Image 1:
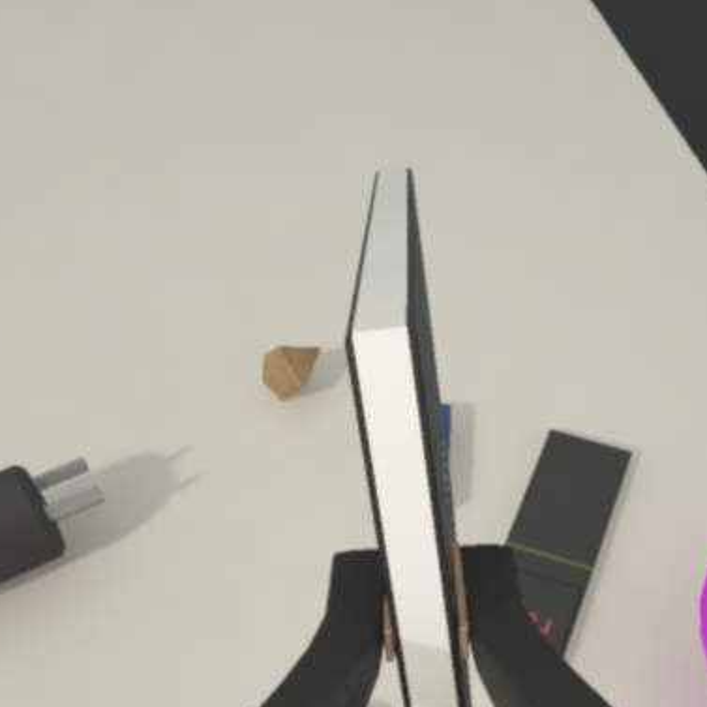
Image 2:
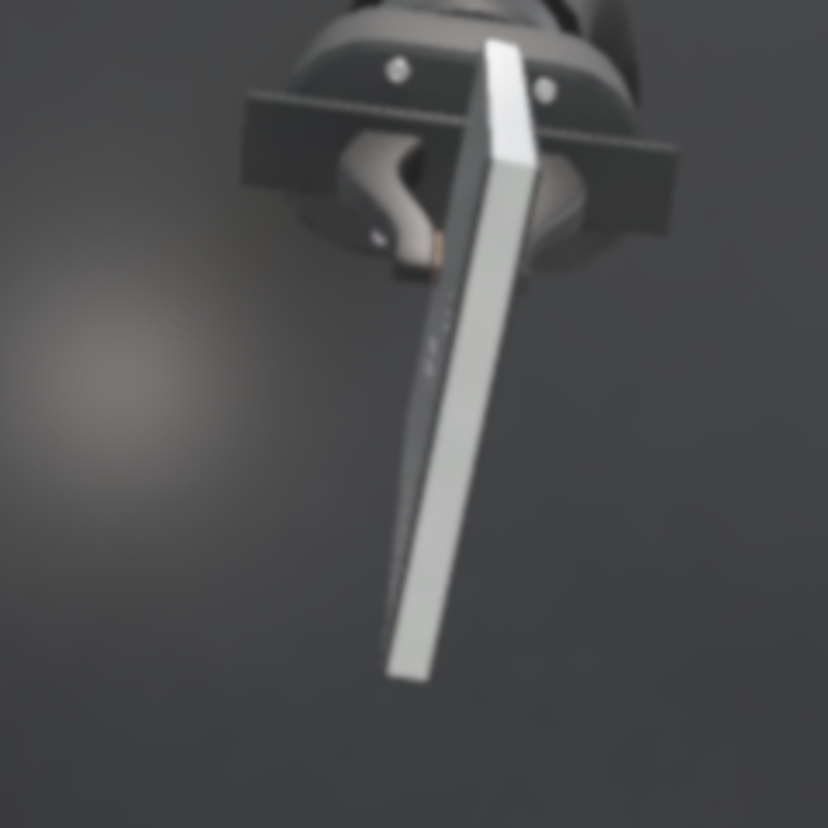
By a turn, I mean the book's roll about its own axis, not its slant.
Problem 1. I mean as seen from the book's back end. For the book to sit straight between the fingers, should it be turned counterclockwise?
No
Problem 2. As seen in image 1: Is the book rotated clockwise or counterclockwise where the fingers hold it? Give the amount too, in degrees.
5° counterclockwise
